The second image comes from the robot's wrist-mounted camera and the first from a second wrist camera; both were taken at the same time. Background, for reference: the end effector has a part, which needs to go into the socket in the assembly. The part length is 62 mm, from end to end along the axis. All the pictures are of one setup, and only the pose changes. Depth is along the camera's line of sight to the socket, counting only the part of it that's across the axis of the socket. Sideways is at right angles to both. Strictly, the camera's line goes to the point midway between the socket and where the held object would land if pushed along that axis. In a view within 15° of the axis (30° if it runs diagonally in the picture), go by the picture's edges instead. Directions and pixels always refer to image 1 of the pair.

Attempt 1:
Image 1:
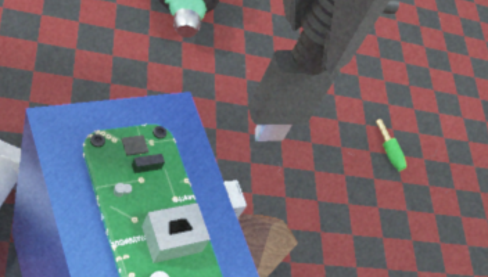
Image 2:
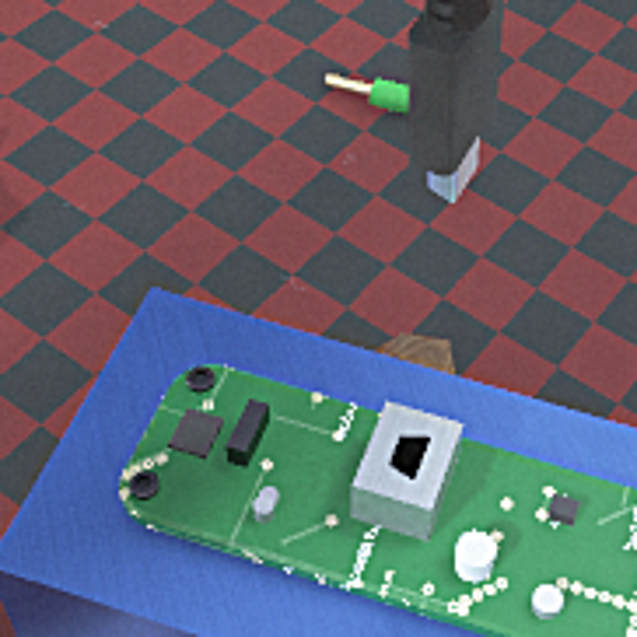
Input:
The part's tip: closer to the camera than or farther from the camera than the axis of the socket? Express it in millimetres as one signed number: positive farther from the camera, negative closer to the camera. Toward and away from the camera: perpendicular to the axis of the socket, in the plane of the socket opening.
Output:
+9
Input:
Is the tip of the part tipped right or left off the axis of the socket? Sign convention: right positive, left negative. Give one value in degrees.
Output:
+2
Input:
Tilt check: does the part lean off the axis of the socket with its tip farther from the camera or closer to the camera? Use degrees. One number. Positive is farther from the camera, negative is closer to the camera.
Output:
0
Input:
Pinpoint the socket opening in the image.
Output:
x=179, y=226
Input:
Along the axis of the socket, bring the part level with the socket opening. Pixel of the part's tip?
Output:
x=213, y=219
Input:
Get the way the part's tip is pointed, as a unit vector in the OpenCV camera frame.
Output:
[-0.37, 0.52, 0.77]

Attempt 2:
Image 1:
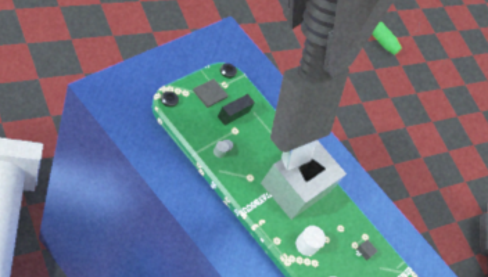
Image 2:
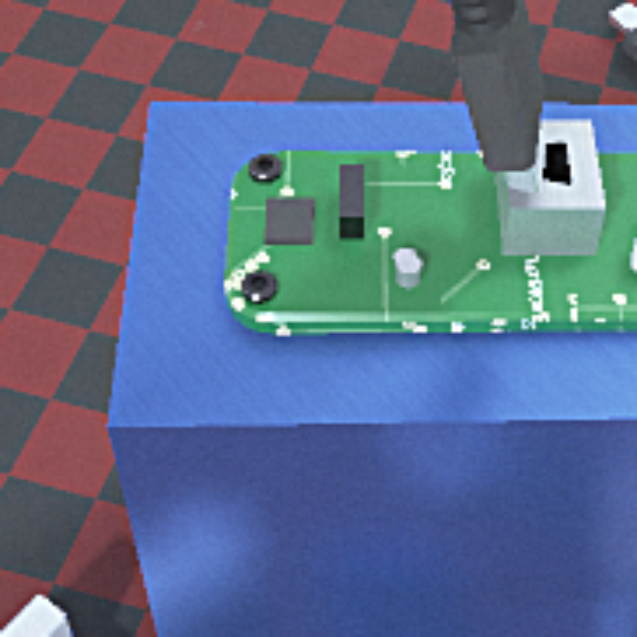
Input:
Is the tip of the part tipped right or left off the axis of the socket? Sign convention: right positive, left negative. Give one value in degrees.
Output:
+15
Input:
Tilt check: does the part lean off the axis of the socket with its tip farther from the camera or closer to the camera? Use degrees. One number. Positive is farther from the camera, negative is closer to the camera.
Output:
-3
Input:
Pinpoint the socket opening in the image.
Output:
x=310, y=169
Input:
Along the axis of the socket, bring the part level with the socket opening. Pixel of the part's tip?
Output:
x=291, y=164
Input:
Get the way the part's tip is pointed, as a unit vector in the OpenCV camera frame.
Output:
[-0.20, 0.67, 0.72]

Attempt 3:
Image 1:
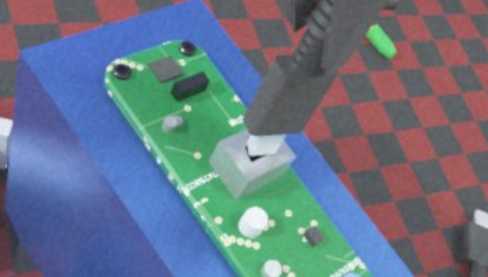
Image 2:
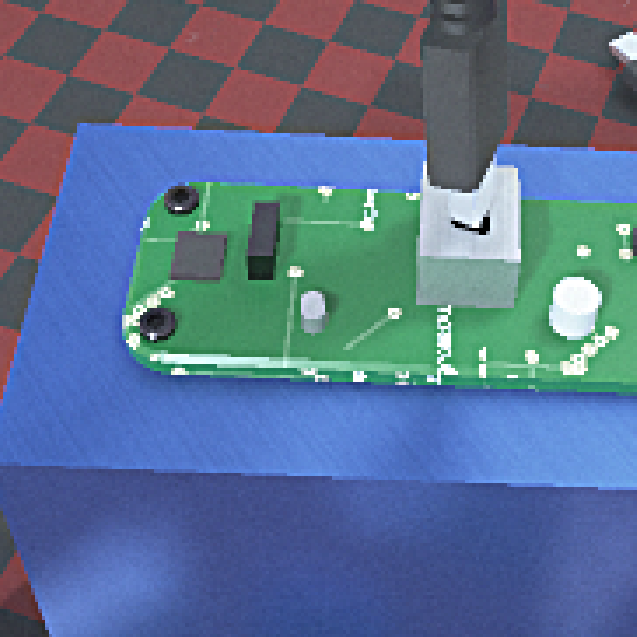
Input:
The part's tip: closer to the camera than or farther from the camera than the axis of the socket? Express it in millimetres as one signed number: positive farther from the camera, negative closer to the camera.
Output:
0
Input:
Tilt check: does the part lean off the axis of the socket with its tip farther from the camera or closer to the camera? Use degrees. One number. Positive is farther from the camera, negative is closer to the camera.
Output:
-9
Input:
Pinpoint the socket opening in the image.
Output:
x=258, y=149
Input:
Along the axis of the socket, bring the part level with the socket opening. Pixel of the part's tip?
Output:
x=258, y=149
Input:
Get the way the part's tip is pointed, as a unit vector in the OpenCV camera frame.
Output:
[-0.43, 0.61, 0.66]

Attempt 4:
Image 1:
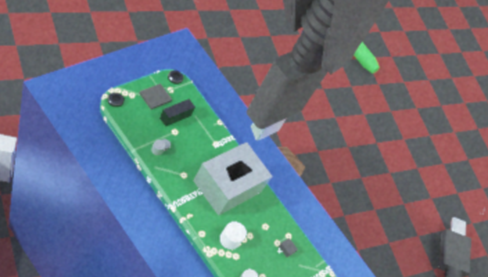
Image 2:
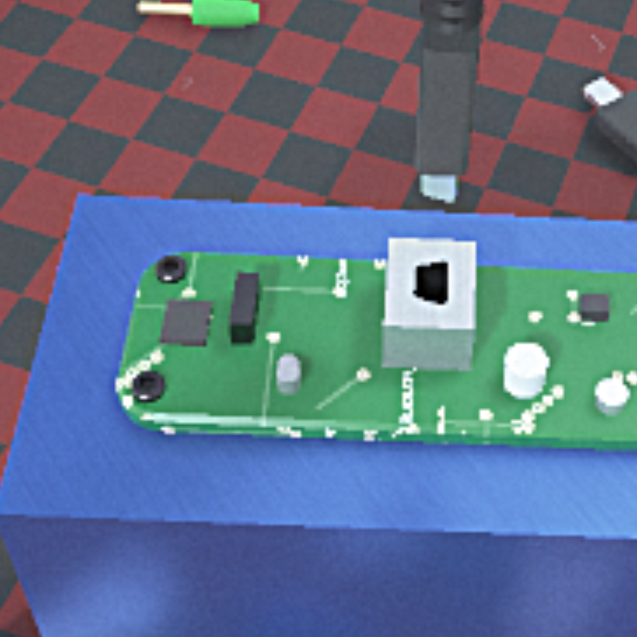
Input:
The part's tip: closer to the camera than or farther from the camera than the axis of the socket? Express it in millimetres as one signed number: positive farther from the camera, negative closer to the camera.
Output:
0
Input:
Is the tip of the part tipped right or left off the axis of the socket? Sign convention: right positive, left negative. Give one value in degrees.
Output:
0
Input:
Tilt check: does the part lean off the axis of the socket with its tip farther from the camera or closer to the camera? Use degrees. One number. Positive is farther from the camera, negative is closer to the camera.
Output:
0
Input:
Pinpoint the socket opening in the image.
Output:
x=237, y=170
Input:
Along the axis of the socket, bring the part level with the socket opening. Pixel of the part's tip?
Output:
x=237, y=170
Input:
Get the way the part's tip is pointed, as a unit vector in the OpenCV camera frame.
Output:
[-0.40, 0.49, 0.77]

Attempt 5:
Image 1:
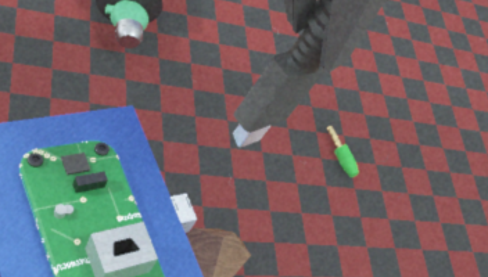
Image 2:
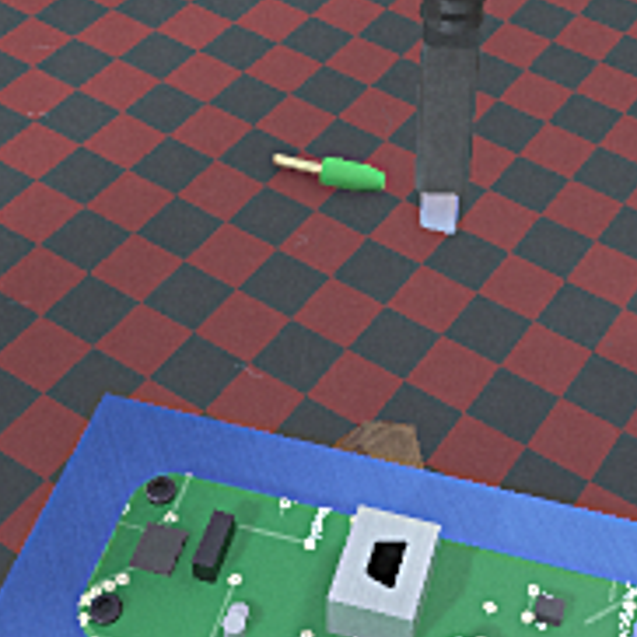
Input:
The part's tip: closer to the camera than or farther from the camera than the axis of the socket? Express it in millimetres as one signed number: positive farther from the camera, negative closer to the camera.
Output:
+16
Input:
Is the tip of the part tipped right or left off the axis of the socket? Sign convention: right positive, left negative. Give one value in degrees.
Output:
-4
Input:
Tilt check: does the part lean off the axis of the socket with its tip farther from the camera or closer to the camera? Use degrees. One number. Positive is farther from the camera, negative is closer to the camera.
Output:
-7
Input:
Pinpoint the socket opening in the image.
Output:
x=124, y=246
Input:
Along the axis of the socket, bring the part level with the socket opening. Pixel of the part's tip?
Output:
x=183, y=232
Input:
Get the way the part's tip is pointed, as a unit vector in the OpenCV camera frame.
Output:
[-0.52, 0.56, 0.65]
